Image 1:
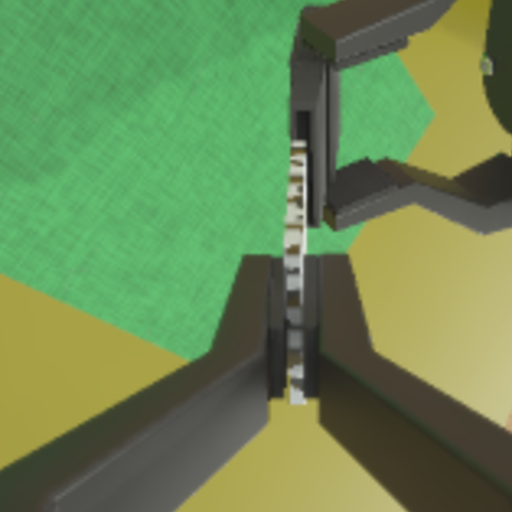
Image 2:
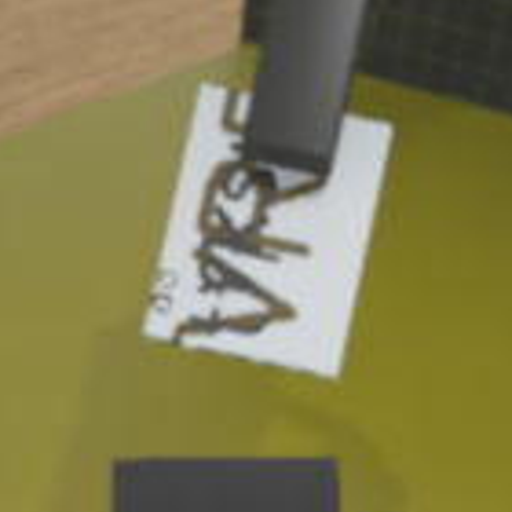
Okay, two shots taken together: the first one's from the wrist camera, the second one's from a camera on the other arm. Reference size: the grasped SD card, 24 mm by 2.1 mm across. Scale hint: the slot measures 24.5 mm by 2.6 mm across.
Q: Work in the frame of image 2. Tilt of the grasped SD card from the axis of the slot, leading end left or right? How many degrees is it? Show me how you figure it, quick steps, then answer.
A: Leading end at (240, 357)
20 mm back along its center line: (275, 200)
If it were straight, that would be at (239, 203)
The difference has a component of 35.5 px right
At about 8.01 px/mm, that's 35.5 / 8.01 = 4.4 mm
Its tail end leans asin(4.4 / 20) = 13° that way, so its leading end points left
Final answer: Left, 13°
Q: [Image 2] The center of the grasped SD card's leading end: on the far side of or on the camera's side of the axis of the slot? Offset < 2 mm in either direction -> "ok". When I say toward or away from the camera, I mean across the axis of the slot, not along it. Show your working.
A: Image 2: leading end at (240, 357), slot at (226, 461)
Image 1: leading end at (299, 211), slot at (305, 170)
Let g be the gap along the axis, d the offset away from image 2's camera, and s the offset to the right in image 2
s ≈ 1.7 mm
In image 2 it looks 12.7 mm out along the axis: 0.98 g - 0.19 d = 12.7
In image 1 it looks 0.2 mm across the axis (right is positive): -0.98 d - 0.18 s = 0.2
Solving: g = 12.9 mm, d = -0.5 mm
Final answer: ok
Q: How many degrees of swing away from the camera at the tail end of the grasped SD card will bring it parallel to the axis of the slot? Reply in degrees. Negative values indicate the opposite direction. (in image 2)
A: 6
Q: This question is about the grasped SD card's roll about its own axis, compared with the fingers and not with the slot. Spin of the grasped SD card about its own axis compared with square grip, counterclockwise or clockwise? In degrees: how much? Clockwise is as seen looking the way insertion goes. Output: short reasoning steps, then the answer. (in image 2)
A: Across its leading end, its midline runs from (145, 336) to (335, 378)
Square in the fingers, that would run from (145, 336) to (335, 378)
So it's rolled about 0°
Final answer: 0°
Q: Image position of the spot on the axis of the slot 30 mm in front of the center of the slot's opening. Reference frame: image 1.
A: (283, 296)
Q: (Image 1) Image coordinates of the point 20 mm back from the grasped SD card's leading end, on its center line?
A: (297, 278)
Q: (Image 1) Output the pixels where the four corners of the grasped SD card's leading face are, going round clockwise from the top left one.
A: (291, 140), (305, 140), (307, 275), (294, 275)
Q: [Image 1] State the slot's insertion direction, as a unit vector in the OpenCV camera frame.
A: [0.10, -0.67, 0.74]
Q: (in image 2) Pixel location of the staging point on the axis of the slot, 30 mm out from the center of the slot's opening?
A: (226, 227)
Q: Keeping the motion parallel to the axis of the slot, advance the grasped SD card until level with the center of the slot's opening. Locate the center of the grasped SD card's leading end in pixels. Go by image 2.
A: (240, 460)
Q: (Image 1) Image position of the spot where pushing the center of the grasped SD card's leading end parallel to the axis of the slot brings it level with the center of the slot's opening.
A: (308, 162)
